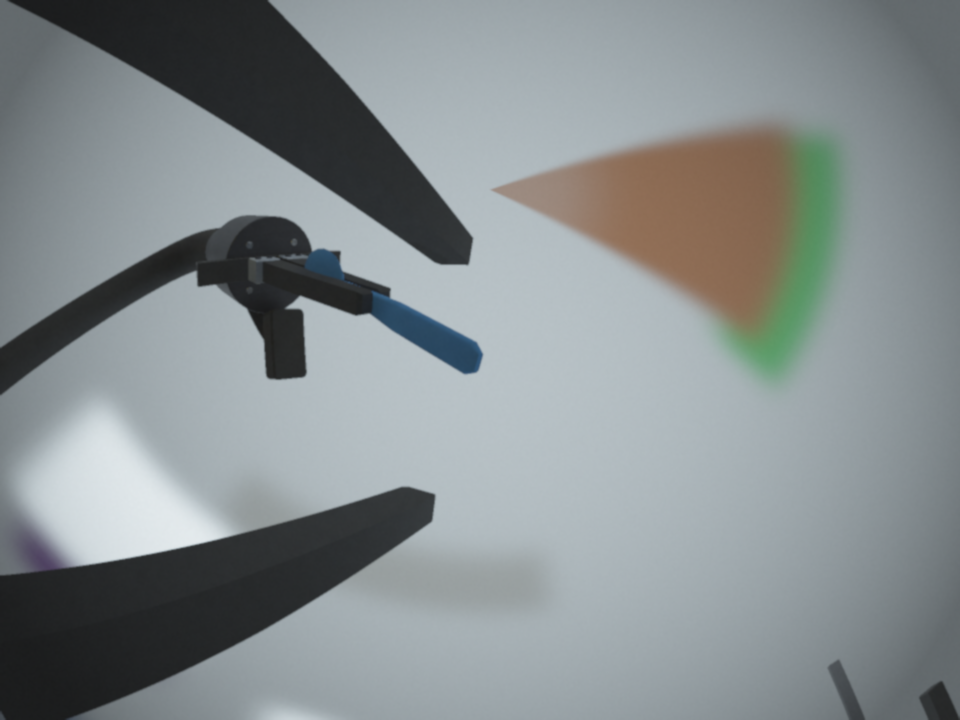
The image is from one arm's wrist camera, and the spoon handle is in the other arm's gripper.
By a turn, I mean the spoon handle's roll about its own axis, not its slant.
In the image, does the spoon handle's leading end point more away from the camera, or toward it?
Toward

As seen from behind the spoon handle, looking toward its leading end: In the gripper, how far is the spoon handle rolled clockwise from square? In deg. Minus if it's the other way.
-5

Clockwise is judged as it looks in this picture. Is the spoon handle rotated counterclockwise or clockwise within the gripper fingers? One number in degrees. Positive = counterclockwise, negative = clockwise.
-5
